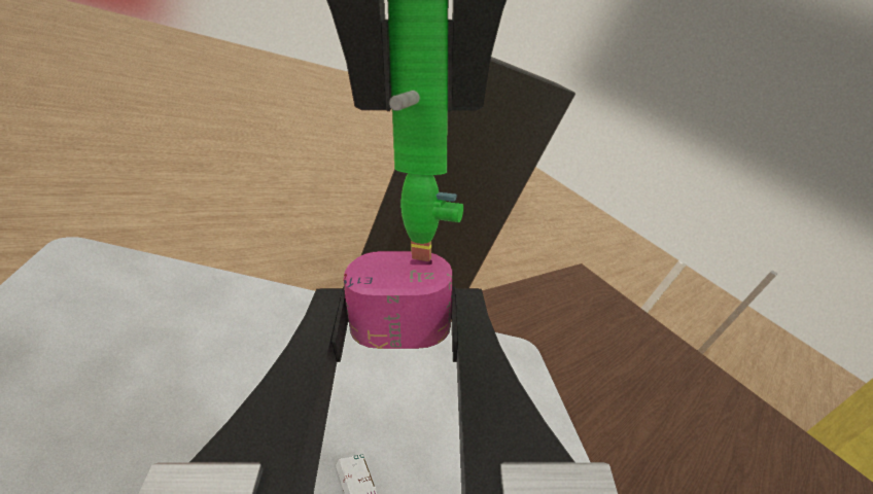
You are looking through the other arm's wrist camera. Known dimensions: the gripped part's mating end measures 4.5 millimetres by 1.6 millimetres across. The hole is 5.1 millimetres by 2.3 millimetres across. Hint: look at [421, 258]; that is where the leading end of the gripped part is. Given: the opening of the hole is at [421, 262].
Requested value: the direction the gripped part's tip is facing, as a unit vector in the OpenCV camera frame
[0.00, 0.90, 0.44]
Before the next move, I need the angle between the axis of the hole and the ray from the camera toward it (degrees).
58
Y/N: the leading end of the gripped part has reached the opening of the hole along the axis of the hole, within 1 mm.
Yes
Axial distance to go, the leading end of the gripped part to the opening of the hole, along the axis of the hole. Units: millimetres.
0 mm
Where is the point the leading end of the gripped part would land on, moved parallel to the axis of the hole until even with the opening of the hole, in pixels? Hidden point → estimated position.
[421, 259]
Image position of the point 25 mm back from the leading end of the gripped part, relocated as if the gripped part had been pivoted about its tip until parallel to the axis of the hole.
[419, 155]
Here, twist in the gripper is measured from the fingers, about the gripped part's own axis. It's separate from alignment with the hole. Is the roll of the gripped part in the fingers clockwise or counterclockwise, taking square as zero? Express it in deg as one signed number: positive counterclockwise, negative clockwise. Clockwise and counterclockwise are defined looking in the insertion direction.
-19
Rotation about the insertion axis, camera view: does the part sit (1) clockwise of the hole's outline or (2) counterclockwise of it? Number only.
1
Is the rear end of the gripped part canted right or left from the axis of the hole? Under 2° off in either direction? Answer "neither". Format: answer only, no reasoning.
neither
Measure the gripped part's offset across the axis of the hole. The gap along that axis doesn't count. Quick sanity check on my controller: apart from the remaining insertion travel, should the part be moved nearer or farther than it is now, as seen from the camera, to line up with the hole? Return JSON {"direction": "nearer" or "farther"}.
{"direction": "nearer"}
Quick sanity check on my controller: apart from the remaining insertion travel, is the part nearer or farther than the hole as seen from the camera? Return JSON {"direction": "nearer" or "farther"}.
{"direction": "farther"}
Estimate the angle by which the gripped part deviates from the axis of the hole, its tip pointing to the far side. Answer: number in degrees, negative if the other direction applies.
-3
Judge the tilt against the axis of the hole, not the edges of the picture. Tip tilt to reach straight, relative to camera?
3° away from the camera.
